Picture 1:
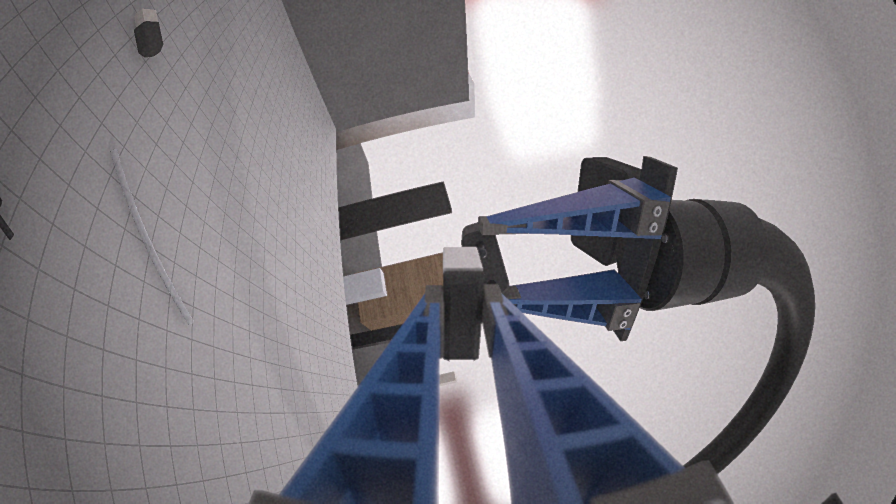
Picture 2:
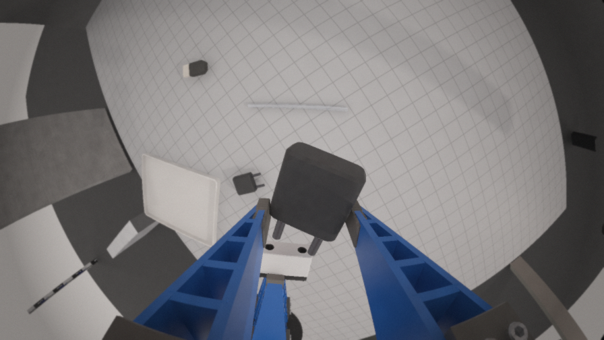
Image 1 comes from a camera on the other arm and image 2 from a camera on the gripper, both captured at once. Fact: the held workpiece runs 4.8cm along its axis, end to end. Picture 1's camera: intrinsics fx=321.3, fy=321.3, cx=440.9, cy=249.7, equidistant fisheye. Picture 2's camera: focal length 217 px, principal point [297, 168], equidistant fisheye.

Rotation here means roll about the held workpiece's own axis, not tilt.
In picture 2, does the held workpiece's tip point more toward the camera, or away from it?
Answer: Away
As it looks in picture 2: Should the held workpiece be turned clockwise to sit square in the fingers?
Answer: No
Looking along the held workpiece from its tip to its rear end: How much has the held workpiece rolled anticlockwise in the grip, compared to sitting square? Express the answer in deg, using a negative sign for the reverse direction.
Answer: 18.5
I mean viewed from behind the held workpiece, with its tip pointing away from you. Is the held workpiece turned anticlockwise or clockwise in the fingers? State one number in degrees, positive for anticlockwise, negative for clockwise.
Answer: -18.5
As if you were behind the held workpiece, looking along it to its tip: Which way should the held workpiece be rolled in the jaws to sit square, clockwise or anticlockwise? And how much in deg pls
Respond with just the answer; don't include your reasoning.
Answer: Anticlockwise, 18.5 deg
